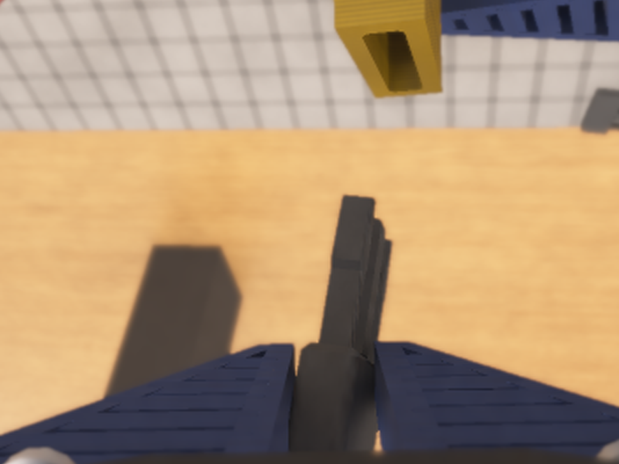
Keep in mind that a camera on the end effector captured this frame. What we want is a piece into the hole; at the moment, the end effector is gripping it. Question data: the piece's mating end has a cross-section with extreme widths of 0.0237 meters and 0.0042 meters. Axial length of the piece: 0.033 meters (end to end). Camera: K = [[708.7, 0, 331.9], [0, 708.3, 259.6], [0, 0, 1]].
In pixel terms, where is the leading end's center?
(370, 221)

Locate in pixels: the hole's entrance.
(396, 65)

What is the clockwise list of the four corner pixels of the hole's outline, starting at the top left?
(360, 34), (404, 30), (423, 89), (389, 92)

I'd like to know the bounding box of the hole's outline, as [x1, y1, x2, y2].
[360, 30, 423, 92]

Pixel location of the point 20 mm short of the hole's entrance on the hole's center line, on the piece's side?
(399, 208)

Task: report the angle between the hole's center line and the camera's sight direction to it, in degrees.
71°

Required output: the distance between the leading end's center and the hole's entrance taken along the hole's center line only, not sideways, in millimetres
21.5 mm

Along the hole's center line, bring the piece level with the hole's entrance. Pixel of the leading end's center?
(366, 70)

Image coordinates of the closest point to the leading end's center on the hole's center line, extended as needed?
(399, 218)

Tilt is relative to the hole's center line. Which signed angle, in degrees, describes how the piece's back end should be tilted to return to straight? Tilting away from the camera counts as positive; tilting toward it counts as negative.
+10°

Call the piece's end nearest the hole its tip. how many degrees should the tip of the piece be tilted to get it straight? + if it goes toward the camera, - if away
+10°

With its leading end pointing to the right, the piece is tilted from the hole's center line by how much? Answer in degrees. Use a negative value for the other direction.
+9

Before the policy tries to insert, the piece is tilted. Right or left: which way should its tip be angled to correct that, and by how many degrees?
Left, 9 degrees

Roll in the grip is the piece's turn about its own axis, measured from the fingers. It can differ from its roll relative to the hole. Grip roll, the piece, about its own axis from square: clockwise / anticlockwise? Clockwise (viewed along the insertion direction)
Anticlockwise

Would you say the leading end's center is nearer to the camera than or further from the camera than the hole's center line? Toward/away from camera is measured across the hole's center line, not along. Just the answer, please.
Further

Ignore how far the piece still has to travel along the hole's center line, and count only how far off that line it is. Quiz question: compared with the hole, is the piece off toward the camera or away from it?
Away from it

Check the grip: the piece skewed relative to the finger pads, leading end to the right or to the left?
Right
